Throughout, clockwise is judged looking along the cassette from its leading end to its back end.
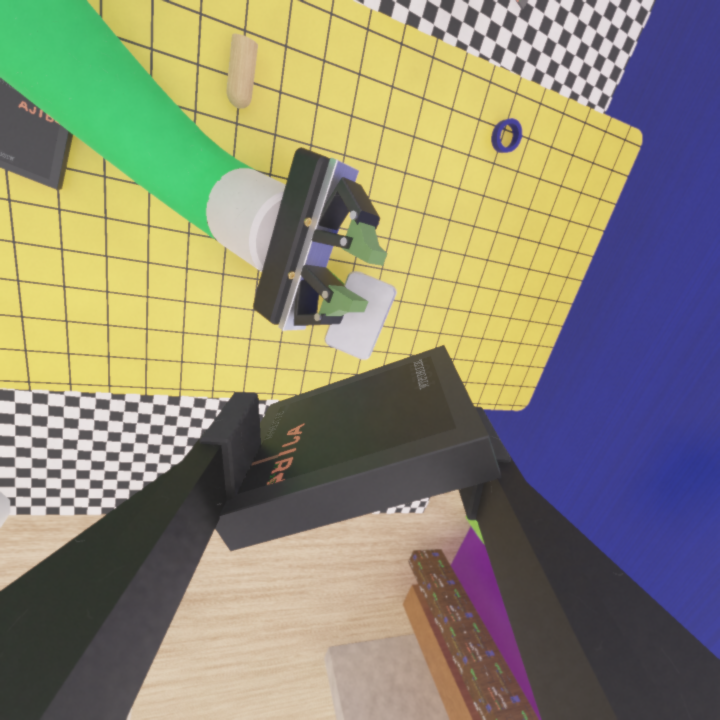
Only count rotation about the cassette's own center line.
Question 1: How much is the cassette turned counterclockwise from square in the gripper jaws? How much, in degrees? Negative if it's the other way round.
-25
